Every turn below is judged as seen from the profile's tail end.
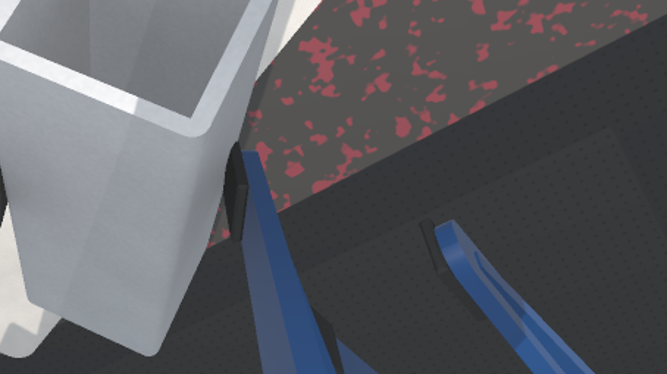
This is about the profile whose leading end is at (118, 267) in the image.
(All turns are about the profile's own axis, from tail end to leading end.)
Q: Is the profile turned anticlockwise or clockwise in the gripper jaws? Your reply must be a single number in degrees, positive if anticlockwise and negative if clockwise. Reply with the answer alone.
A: -22
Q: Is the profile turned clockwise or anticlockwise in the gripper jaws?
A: Clockwise
